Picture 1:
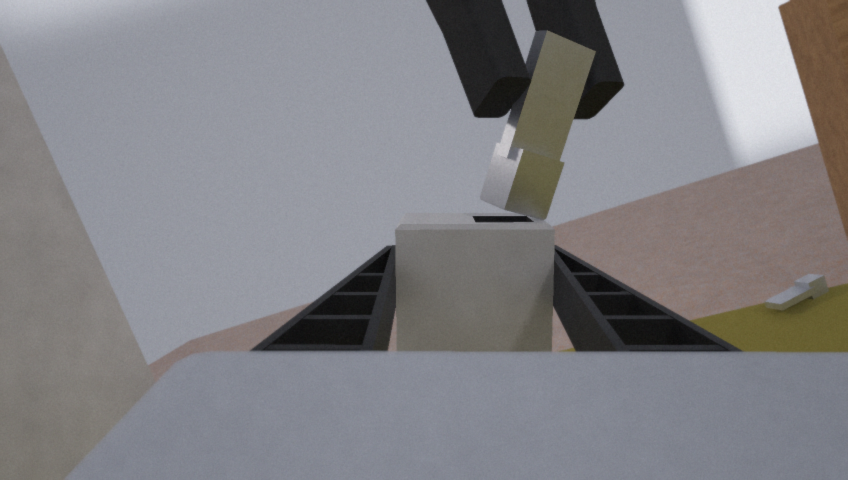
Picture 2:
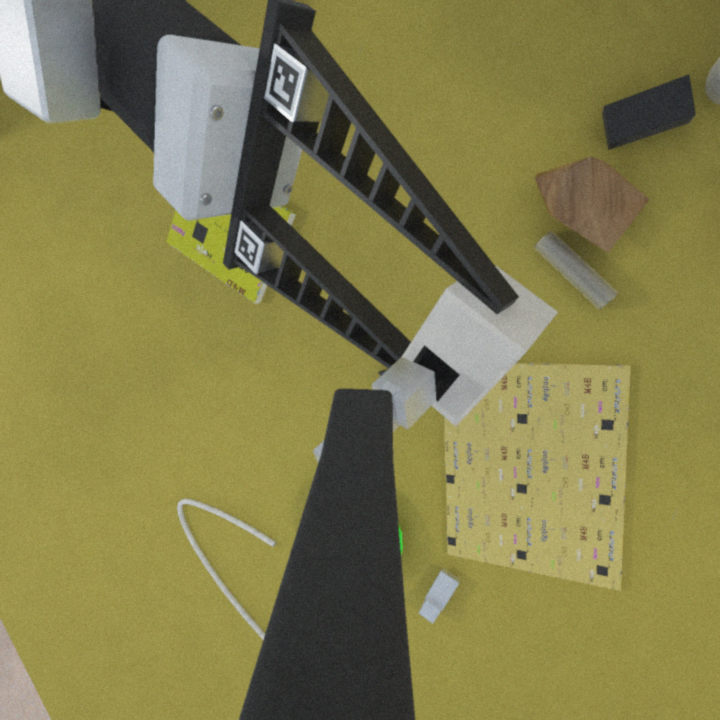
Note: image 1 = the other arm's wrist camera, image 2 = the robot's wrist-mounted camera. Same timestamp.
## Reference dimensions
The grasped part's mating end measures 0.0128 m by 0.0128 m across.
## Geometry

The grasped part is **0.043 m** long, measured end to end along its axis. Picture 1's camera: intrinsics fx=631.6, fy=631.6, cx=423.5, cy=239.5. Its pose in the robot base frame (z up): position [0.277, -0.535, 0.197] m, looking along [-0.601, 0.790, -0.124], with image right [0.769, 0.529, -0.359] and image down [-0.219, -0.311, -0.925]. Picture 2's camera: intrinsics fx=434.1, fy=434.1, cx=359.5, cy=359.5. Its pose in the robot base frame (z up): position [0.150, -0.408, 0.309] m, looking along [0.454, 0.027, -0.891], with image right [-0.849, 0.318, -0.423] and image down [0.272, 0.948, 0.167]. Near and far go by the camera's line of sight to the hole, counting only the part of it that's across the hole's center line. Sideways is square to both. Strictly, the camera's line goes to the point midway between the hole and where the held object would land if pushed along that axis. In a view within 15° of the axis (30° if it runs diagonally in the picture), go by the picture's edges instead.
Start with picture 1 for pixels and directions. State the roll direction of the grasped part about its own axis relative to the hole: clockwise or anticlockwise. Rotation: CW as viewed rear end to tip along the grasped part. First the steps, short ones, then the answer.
Across its tip, its midline runs from (492, 204) to (530, 214)
Matched to the hole, that would run from (488, 203) to (534, 216)
So it's rolled about 26° anticlockwise
So: anticlockwise
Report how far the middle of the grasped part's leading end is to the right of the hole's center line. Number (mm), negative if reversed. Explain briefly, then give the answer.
Tip at (511, 209), hole at (502, 218)
Gap along the axis ≈ 2.5 mm
Pushed straight in, it lands at (511, 219)
Its miss has a component of 9.5 px to the right
Scale that way ≈ 3.91 px/mm
Offset = 9.5 / 3.91 = 2.4 mm
So: 2.4
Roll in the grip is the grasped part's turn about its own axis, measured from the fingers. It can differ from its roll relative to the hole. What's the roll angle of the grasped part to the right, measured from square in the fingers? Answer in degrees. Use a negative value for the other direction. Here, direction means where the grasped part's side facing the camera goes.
-1
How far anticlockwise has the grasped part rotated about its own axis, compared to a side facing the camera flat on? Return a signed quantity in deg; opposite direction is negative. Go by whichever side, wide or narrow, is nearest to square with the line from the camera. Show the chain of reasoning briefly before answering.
Across its tip, its midline runs from (492, 204) to (530, 214)
Square to the camera, that would run from (488, 202) to (534, 217)
So it's rolled about 34° anticlockwise
So: 34
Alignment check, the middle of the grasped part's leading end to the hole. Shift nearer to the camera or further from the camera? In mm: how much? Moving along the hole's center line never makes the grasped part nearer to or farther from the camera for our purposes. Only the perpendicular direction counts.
further, 1.7 mm
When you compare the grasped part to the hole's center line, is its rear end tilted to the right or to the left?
right
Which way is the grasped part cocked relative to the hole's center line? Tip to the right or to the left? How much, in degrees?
left, 17 degrees
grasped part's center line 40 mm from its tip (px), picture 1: (561, 55)
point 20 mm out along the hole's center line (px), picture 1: (503, 141)
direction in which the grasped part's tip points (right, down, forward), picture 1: [-0.29, 0.95, 0.15]
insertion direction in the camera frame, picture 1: [0.01, 0.99, 0.14]
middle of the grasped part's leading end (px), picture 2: (419, 377)
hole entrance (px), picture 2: (431, 373)
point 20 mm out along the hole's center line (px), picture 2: (398, 404)
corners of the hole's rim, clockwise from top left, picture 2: (424, 344), (460, 374), (437, 401), (404, 373)
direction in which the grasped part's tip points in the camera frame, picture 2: [0.67, -0.58, 0.46]
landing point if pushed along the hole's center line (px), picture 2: (423, 374)
